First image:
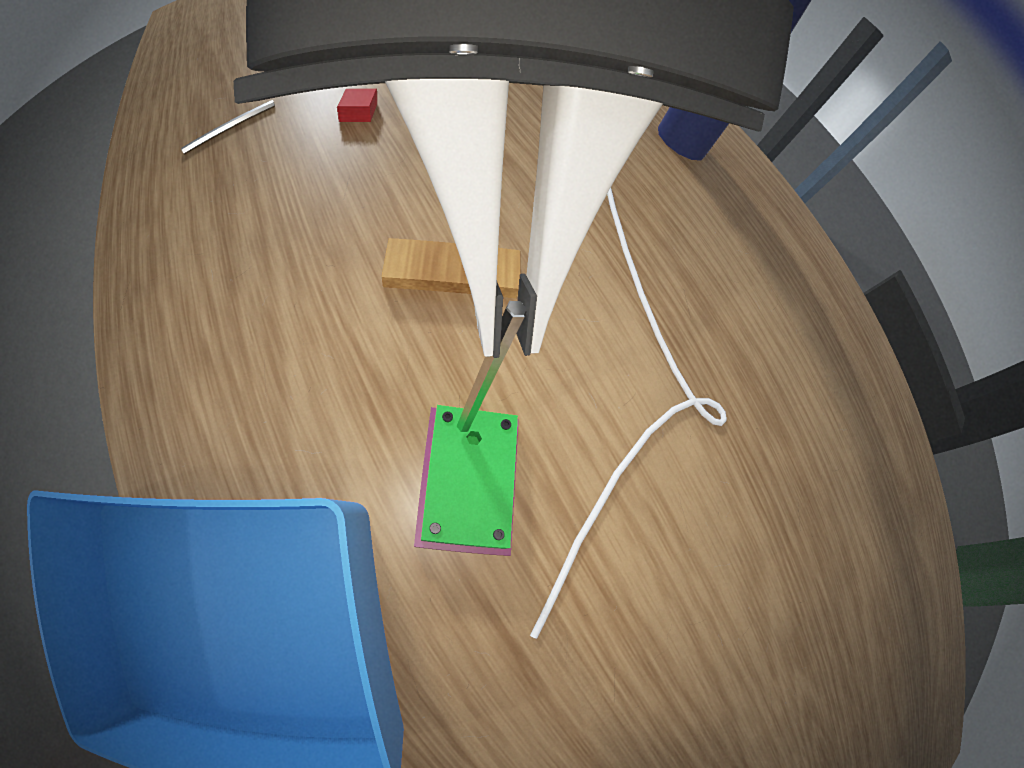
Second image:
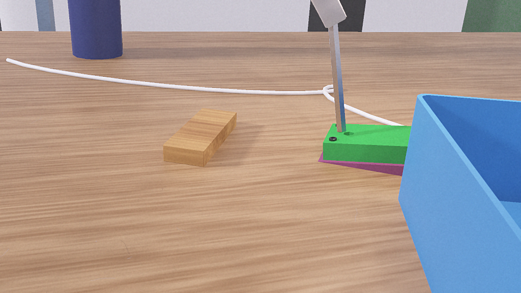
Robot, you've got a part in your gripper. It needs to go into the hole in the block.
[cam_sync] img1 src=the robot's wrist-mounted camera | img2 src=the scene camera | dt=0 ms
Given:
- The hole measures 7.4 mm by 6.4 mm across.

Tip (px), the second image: (341,131)
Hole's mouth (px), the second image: (348,133)
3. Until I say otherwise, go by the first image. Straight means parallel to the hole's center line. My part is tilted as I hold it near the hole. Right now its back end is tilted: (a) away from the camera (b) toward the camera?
a
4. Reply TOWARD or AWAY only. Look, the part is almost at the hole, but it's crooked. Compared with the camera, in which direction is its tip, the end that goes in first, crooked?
TOWARD
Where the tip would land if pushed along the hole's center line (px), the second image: (341,136)
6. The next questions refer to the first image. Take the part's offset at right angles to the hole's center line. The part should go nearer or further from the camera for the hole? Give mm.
Nearer, 2.3 mm.
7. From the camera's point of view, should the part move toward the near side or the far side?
Toward the near side.
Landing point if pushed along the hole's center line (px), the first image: (462,428)
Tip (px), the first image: (463,426)
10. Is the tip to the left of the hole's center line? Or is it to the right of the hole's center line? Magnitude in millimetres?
Left, 6.3 mm
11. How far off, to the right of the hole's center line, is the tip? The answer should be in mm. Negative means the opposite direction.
-6.3
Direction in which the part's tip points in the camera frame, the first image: [-0.27, 0.48, 0.83]
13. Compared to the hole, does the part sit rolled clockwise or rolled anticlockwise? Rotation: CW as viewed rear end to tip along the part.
Anticlockwise
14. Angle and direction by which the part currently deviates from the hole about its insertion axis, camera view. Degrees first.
12° counterclockwise
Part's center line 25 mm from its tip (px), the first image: (474,401)
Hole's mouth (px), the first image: (474,437)
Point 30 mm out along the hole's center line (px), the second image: (348,89)
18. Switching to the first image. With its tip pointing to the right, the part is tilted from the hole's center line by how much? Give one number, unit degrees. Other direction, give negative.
-3
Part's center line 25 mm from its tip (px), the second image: (338,93)
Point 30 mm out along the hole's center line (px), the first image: (483,415)
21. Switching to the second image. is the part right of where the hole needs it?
no
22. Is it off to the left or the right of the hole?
left
